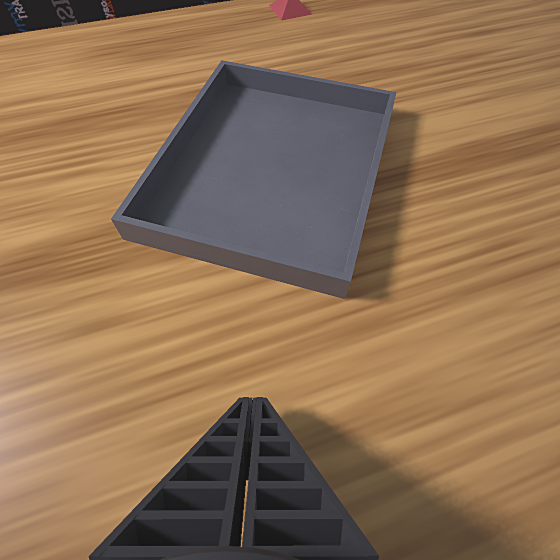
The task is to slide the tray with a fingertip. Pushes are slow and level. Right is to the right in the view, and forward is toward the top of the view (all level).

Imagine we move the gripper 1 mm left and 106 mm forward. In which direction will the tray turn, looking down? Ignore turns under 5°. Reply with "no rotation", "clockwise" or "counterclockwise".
no rotation
